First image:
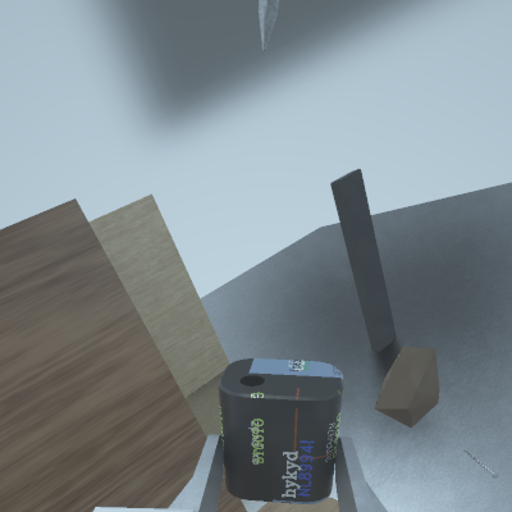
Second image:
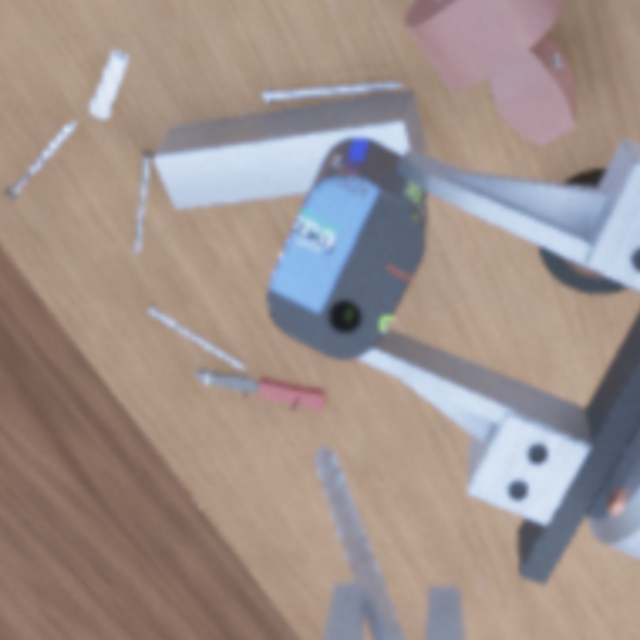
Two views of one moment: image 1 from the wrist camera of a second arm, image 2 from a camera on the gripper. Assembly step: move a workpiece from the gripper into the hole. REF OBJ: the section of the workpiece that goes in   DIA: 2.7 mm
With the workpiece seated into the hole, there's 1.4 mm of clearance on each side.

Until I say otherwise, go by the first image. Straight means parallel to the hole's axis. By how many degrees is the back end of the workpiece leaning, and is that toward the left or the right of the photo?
8.8°, toward the right.

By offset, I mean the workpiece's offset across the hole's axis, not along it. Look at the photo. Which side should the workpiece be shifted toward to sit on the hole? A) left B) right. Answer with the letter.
A

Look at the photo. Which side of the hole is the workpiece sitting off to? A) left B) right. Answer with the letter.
B

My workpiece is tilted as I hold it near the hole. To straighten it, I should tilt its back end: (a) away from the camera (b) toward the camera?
a

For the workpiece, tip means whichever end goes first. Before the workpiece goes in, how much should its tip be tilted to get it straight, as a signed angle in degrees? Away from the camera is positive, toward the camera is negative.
-10.4°

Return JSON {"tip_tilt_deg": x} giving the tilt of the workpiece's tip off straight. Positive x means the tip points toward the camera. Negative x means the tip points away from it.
{"tip_tilt_deg": -10.4}
